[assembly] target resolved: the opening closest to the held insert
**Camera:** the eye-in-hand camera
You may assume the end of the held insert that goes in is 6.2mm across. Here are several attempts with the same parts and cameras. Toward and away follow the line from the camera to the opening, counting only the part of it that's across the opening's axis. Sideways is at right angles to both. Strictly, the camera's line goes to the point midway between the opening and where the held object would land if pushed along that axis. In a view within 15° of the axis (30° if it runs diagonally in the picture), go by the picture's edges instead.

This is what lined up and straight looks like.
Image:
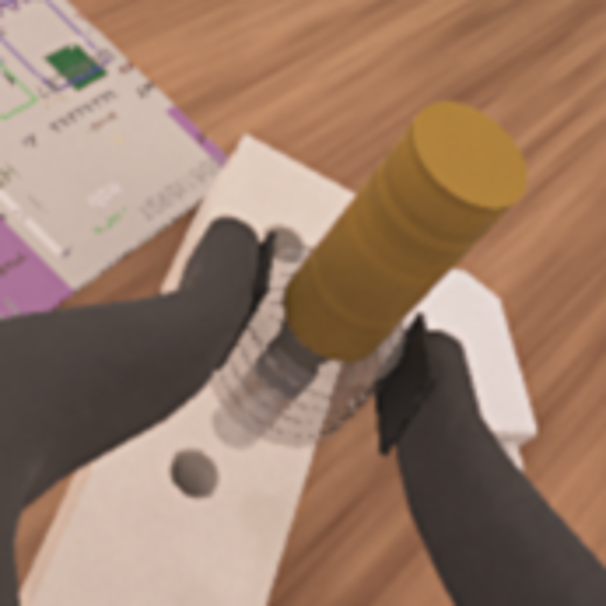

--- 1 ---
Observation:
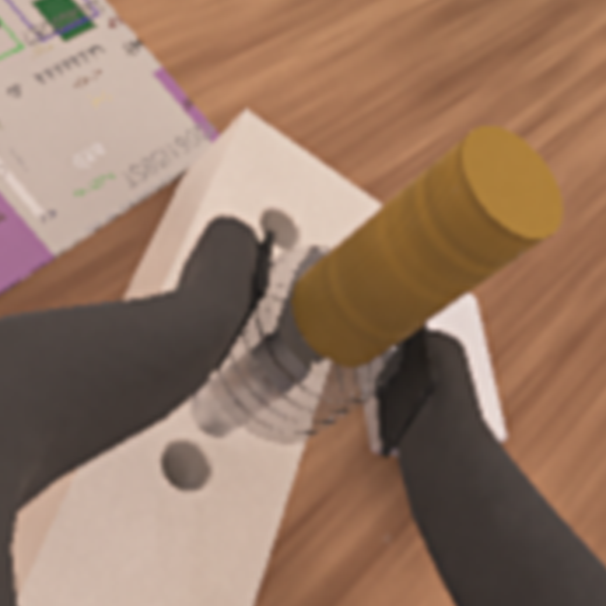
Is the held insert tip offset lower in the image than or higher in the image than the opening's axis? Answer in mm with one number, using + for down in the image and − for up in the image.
-3.0
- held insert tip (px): (213, 413)

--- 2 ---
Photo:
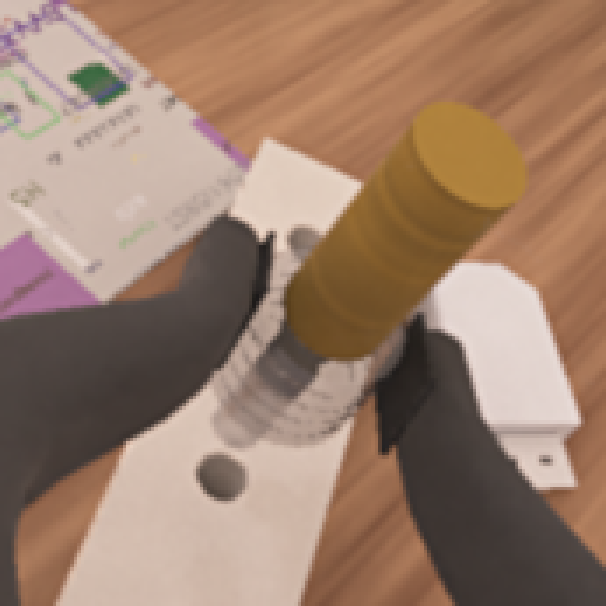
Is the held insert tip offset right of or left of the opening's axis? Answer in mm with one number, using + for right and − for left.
-2.0
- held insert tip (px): (236, 426)

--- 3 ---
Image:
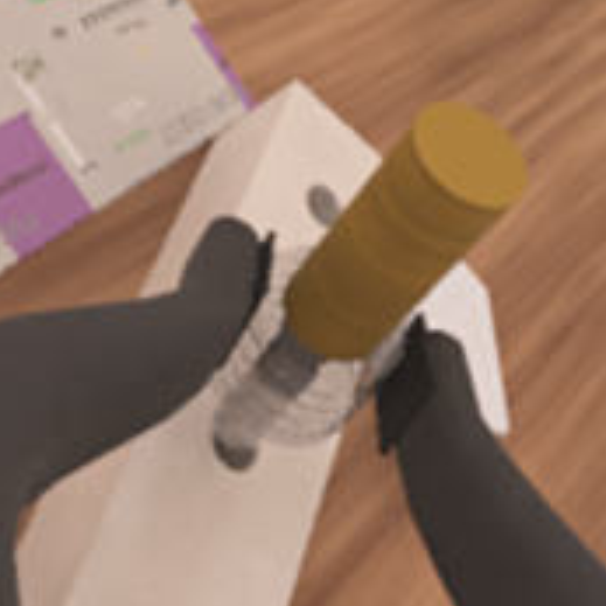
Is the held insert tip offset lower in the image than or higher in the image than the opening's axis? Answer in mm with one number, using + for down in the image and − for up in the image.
-1.9
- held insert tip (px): (236, 426)
